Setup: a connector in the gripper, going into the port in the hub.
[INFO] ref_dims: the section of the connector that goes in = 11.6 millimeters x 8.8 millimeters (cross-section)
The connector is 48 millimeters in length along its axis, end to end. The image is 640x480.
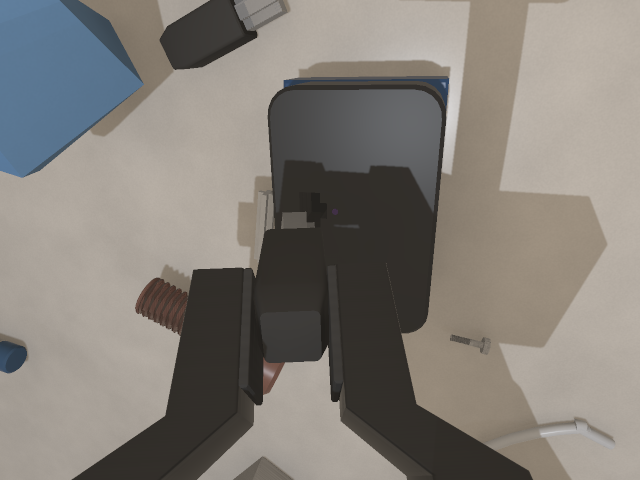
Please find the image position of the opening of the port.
(309, 210)
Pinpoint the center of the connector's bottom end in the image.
(295, 230)
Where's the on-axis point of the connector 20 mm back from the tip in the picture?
(294, 264)
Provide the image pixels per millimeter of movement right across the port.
2.9
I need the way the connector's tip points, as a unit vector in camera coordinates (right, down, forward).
[-0.04, -0.44, 0.90]
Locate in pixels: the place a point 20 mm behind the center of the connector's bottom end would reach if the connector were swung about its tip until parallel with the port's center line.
(272, 260)
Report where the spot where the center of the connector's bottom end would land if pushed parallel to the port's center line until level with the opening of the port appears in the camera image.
(313, 207)
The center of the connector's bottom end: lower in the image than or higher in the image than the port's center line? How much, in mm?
1 mm higher
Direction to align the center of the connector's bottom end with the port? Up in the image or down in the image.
Down
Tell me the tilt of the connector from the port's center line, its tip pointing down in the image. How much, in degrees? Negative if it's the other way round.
-3
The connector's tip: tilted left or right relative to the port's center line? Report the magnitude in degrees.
16° left
